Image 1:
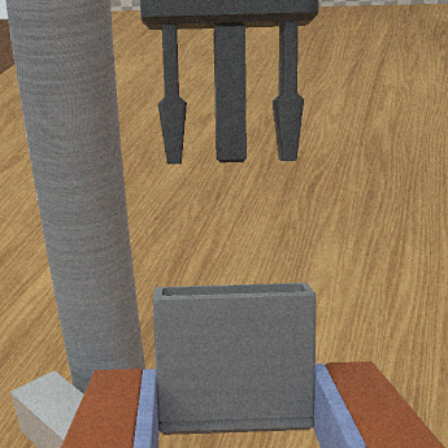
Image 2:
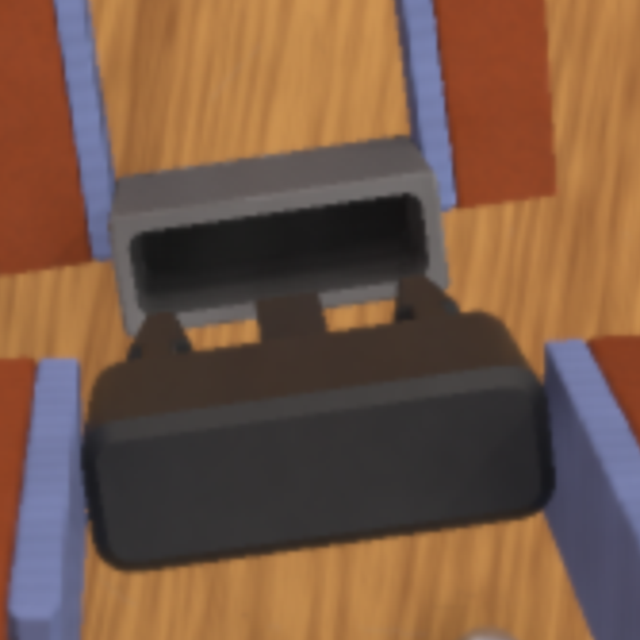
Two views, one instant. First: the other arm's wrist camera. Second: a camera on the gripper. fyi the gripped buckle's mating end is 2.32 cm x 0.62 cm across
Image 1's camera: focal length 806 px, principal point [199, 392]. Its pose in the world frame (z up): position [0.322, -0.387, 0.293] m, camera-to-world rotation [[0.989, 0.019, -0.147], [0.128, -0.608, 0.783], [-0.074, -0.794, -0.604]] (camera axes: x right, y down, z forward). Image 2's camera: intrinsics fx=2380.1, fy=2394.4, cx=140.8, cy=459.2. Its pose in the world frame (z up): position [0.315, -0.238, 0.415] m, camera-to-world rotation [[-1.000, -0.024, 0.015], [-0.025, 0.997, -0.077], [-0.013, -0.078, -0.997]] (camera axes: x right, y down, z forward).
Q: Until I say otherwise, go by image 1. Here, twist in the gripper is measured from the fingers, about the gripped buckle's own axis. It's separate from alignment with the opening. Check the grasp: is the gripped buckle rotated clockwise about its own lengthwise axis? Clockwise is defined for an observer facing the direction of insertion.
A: no
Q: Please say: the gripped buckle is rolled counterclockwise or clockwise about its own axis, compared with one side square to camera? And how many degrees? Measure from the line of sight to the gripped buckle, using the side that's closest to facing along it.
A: 3° counterclockwise
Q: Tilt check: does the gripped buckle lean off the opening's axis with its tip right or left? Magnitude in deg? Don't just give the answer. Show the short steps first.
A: Tip at [231, 161]
20 mm back along its center line: [229, 28]
If it were straight, that would be at [229, 28]
The difference has a component of 0.0 px left
At about 6.42 px/mm, that's 0.0 / 6.42 = 0.0 mm
Its tail end leans asin(0.0 / 20) = 0° that way
Answer: 0°
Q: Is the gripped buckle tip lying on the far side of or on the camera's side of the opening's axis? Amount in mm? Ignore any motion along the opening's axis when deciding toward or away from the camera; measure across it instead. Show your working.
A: Tip at [231, 161], opening at [233, 289]
Gap along the axis ≈ 20.7 mm
Pushed straight in, it lands at [232, 287]
Its miss has a component of 2.5 px away from the camera
Scale that way ≈ 1.11 px/mm
Offset = 2.5 / 1.11 = 2.3 mm
Answer: 2.3 mm to the far side
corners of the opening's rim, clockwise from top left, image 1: [162, 288], [300, 283], [306, 291], [161, 296]
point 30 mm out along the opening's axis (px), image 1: [230, 101]
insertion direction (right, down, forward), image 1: [0.03, 0.95, 0.31]
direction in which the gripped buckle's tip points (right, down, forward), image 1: [0.03, 0.95, 0.31]
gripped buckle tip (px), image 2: [291, 336]
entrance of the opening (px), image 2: [279, 255]
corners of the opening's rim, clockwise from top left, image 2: [126, 234], [420, 190], [431, 277], [139, 319]
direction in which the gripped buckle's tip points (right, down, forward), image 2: [0.02, -0.26, 0.97]
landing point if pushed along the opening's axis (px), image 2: [281, 283]
